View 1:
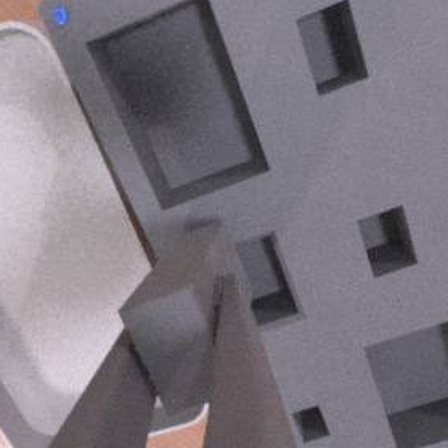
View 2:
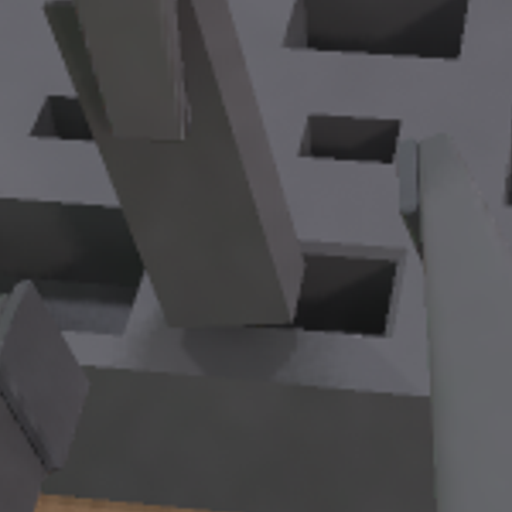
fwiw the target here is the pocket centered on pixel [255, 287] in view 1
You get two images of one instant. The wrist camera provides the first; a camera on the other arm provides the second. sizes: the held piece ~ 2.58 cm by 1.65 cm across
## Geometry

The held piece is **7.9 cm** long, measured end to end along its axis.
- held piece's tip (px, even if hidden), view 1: [215, 263]
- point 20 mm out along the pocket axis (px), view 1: [255, 314]
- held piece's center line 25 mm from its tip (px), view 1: [207, 284]
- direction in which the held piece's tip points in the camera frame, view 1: [0.04, -0.31, 0.95]
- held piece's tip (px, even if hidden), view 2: [238, 298]
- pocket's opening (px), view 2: [316, 285]
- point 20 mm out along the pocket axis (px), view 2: [311, 215]
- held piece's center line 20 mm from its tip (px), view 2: [213, 226]
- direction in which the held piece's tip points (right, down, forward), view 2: [0.18, 0.72, 0.67]
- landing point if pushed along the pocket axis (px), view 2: [239, 310]
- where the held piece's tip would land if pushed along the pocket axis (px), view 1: [216, 260]

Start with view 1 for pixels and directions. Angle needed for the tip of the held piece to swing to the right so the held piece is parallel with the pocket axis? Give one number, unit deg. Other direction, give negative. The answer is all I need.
-3.0

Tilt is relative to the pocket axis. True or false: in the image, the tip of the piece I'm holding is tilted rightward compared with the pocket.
True

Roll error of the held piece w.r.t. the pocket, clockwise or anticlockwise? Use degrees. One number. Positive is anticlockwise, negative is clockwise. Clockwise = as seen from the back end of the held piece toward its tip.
1.2

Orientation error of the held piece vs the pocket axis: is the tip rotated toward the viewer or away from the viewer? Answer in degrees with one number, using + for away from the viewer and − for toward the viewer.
8.9

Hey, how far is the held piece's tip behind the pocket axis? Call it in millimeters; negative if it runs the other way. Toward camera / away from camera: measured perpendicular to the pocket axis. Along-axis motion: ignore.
-10

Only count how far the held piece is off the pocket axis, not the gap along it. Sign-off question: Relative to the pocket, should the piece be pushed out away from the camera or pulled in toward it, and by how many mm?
Out away from the camera, 10 mm

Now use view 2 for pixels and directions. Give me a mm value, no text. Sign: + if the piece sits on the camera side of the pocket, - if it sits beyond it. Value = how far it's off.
5

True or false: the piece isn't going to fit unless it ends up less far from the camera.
False
